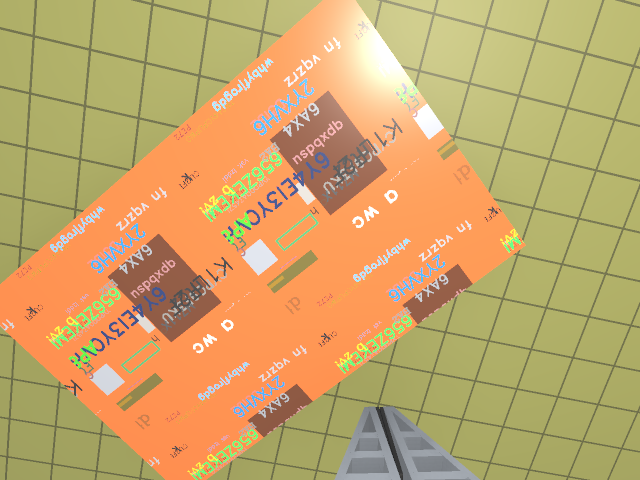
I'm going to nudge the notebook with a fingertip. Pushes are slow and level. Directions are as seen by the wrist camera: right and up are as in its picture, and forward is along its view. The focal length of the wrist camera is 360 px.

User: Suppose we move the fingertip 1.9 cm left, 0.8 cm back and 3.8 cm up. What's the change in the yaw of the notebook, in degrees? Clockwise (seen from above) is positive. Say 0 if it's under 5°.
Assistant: -7
